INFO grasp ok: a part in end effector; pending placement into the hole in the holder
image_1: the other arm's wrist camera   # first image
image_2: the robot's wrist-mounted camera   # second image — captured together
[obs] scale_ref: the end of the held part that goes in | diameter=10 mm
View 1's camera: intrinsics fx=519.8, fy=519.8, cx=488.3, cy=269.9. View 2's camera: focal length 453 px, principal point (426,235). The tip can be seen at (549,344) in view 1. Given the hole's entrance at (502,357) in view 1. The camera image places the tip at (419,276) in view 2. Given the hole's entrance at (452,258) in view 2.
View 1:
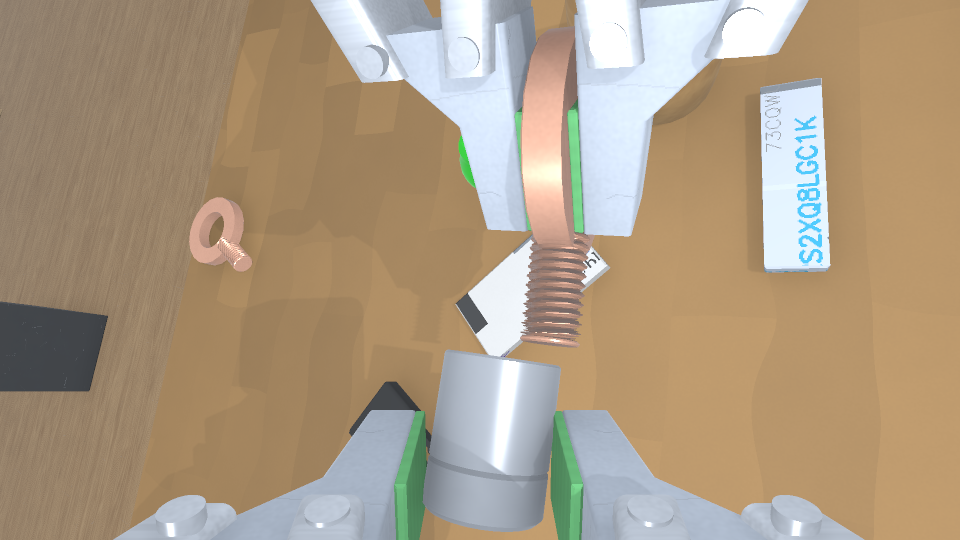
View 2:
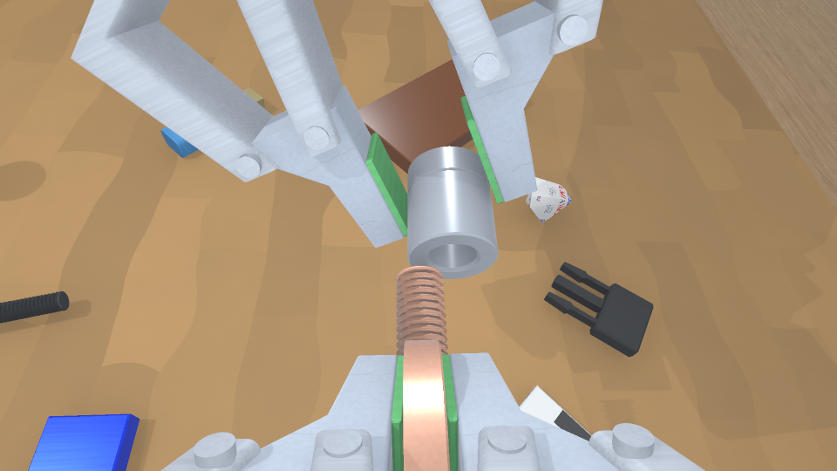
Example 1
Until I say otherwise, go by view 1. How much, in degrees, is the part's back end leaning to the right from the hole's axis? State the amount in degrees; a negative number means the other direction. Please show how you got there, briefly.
Tip at (549,344)
30 mm back along its center line: (567,170)
If it were straight, that would be at (570,170)
The difference has a component of 3.1 px to the left
At about 5.84 px/mm, that's 3.1 / 5.84 = 0.5 mm
Its back end leans asin(0.5 / 30) = 1° that way, so its tip points to the right
=> -1
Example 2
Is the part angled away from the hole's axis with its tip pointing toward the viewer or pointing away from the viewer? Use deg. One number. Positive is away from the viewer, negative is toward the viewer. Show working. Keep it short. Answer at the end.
Tip at (549,344)
30 mm back along its center line: (567,170)
If it were straight, that would be at (570,170)
The difference has a component of 0.3 px away from the viewer
At about 2.2 px/mm, that's 0.3 / 2.2 = 0.1 mm
Its back end leans asin(0.1 / 30) = 0° that way
=> 0
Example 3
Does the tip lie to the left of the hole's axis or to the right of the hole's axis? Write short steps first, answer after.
Tip at (549,344), hole at (502,357)
Gap along the axis ≈ 3.2 mm
Pushed straight in, it lands at (546,364)
Its miss has a component of 44.2 px to the right
Scale that way ≈ 6.17 px/mm
Offset = 44.2 / 6.17 = 7.2 mm
=> Right
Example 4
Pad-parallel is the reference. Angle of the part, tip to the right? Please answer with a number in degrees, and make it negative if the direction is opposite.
1
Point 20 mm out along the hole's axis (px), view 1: (519,239)
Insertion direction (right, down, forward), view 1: [-0.14, 0.98, -0.17]
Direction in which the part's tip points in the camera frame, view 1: [-0.13, 0.98, -0.18]
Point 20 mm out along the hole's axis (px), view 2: (458,351)
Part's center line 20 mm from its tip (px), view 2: (422,371)
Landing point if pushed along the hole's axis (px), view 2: (419,262)
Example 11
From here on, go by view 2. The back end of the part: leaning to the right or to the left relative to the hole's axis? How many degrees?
1° right
